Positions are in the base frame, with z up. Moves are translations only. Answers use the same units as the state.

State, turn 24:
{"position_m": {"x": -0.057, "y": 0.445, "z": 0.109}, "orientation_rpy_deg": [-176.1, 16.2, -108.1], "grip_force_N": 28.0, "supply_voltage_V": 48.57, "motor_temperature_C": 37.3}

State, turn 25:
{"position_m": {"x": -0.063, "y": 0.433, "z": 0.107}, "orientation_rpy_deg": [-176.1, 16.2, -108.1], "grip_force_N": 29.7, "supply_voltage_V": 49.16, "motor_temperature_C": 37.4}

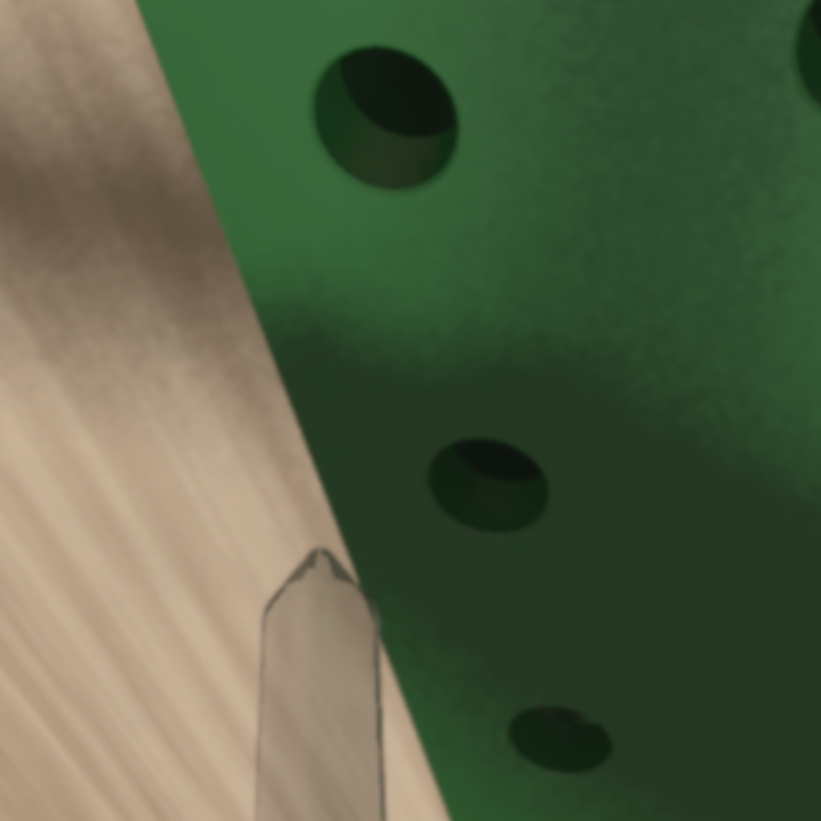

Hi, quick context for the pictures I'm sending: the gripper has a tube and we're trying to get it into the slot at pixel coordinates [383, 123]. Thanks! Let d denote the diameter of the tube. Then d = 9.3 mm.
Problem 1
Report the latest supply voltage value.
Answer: 49.16 V
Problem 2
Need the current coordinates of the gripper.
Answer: {"x": -0.063, "y": 0.433, "z": 0.107}
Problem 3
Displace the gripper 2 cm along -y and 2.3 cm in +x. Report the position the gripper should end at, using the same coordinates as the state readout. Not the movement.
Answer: {"x": -0.040, "y": 0.413, "z": 0.107}
